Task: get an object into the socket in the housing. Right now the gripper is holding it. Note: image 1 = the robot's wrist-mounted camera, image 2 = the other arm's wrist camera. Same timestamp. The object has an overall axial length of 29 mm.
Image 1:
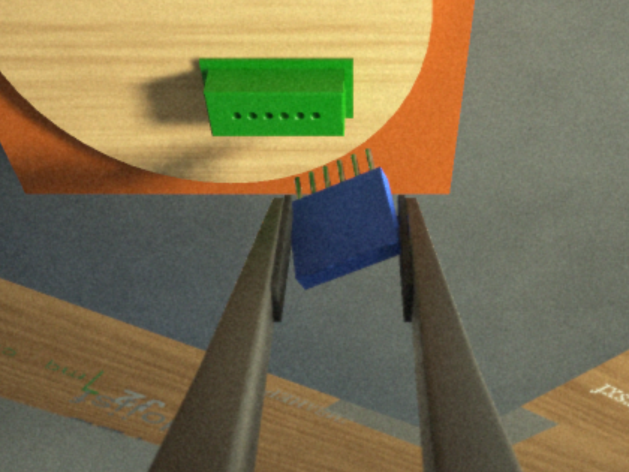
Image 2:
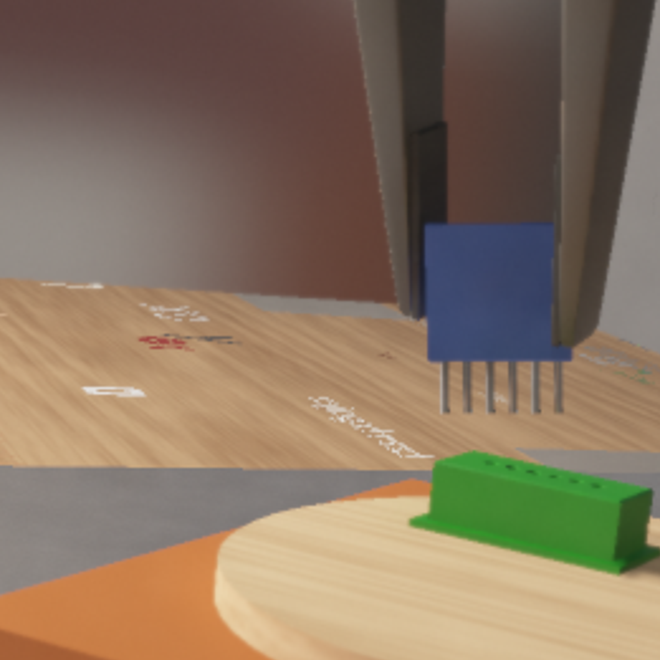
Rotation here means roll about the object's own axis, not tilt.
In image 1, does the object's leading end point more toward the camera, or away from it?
Away
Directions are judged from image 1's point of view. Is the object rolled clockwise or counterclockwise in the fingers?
Counterclockwise
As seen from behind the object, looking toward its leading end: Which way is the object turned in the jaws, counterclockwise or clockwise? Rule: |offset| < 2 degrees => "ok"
Counterclockwise
